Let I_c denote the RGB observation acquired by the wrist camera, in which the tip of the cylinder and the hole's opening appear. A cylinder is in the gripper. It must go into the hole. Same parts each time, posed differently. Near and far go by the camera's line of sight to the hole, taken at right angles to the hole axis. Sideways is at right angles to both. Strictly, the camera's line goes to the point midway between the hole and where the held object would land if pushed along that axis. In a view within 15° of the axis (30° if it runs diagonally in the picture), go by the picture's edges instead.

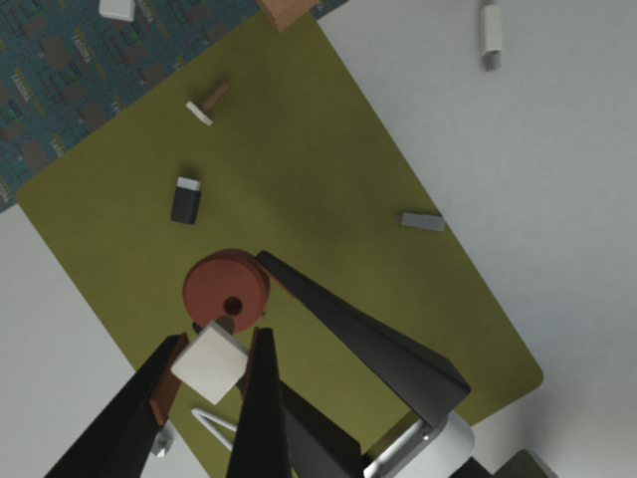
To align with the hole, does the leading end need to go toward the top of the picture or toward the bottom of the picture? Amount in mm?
up, 1.4 mm
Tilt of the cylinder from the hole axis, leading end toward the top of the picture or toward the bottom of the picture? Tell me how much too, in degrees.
down, 1.6°
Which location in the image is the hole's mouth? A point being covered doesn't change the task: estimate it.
(232,305)
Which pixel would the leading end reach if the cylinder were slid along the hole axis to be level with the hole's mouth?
(236,308)
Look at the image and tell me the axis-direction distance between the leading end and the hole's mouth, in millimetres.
21.5 mm

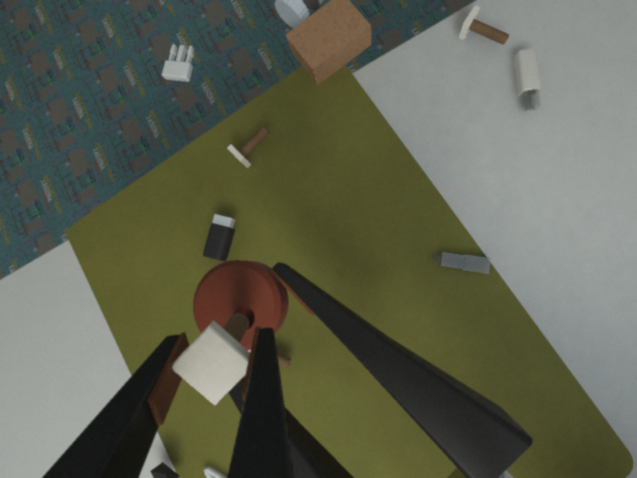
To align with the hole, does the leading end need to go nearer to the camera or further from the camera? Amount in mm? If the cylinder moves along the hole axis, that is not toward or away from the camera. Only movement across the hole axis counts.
nearer, 1.1 mm
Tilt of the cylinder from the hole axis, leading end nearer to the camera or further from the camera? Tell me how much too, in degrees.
further, 1.4°
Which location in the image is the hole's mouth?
(243,317)
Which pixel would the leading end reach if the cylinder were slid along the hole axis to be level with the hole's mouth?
(242,320)
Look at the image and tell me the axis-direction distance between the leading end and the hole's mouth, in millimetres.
4.1 mm

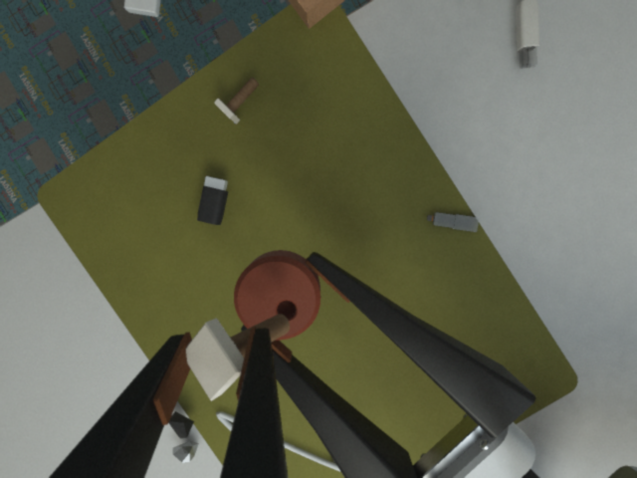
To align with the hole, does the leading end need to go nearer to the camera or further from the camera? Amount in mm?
0.0 mm
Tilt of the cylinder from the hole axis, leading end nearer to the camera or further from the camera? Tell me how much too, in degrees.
nearer, 10.6°
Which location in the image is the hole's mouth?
(286,310)
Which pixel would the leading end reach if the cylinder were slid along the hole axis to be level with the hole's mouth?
(286,310)
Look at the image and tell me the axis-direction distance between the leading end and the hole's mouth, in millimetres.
17.1 mm

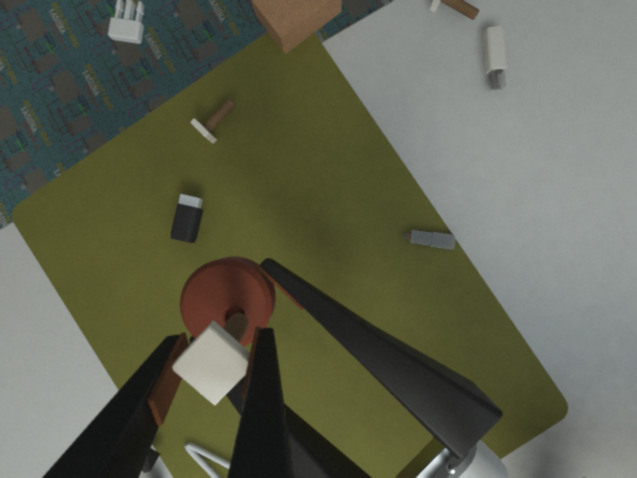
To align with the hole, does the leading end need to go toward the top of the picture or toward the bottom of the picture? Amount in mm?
up, 1.1 mm
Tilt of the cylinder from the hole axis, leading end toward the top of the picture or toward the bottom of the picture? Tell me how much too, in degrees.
up, 5.4°
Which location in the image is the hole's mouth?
(234,317)
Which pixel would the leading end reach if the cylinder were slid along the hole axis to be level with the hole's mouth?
(241,319)
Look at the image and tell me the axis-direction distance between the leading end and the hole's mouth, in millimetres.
4.5 mm

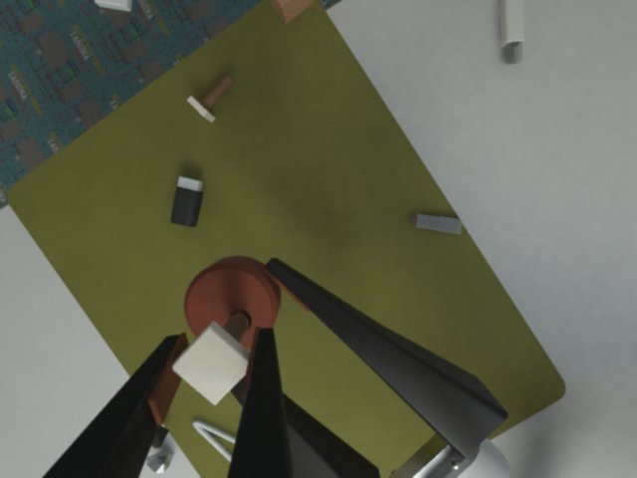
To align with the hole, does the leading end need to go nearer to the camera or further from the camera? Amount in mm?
0.0 mm
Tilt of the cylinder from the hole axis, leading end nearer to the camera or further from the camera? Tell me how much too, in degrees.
0.0°
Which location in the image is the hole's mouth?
(240,320)
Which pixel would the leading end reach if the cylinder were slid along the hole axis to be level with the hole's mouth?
(240,320)
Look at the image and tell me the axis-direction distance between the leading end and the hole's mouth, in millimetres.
1.7 mm
